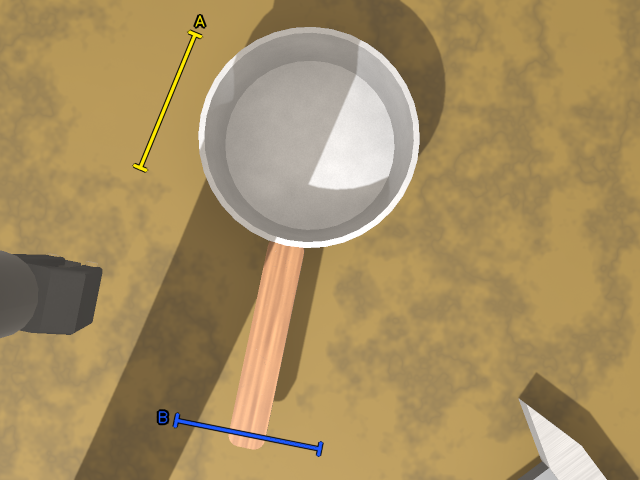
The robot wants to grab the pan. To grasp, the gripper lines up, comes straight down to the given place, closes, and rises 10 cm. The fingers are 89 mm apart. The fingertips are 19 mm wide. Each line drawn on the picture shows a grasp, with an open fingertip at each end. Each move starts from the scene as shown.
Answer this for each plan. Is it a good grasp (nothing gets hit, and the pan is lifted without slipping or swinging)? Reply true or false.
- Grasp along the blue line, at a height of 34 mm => false
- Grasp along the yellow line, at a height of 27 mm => false
